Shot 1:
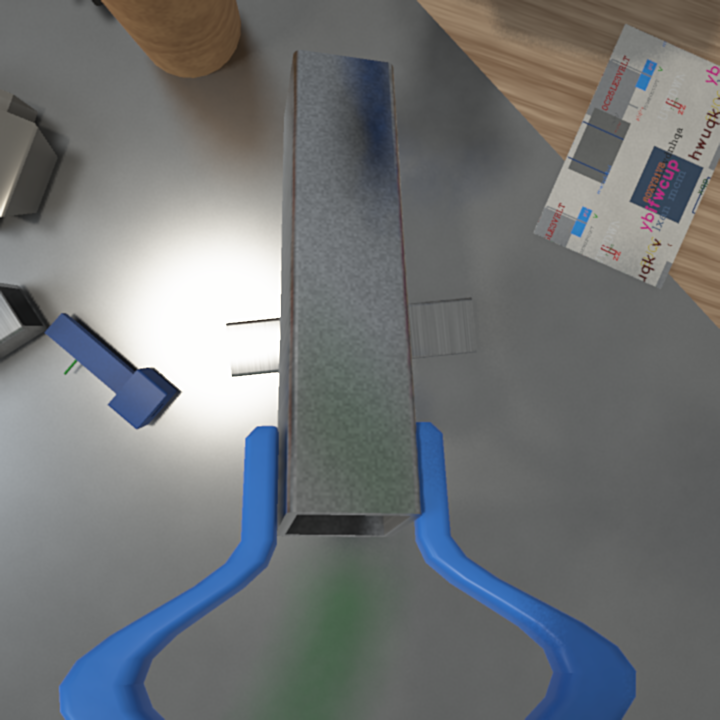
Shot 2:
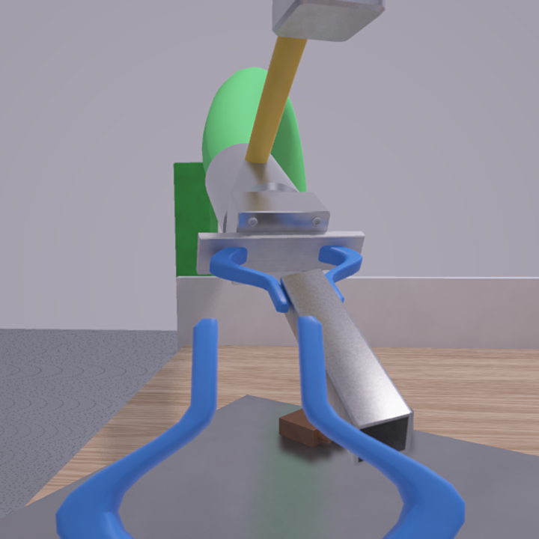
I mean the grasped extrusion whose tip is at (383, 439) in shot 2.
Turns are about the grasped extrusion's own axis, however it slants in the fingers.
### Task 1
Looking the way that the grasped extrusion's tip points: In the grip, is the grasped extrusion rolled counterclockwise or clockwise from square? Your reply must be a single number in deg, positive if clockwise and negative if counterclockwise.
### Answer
11

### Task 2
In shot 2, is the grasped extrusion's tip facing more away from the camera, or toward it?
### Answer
Toward

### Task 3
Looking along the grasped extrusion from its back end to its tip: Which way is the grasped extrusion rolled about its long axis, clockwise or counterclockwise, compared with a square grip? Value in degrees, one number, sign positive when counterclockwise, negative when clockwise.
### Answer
-11

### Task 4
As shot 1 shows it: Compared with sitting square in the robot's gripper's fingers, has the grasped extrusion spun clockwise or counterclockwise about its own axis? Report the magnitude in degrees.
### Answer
Clockwise, 11°

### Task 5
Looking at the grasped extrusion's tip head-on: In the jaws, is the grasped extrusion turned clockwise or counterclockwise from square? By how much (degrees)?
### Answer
Counterclockwise, 11°
